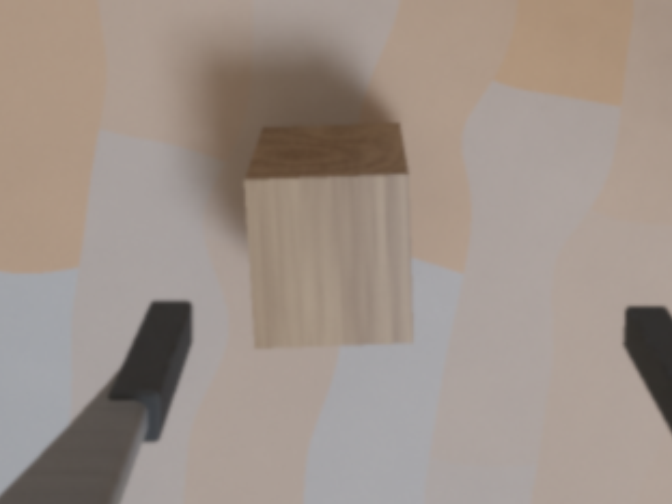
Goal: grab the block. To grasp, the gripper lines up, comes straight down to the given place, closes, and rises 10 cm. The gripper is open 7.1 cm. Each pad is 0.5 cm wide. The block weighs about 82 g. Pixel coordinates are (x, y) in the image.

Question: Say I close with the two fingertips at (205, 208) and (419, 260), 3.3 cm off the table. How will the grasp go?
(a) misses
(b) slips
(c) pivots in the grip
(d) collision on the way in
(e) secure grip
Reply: e
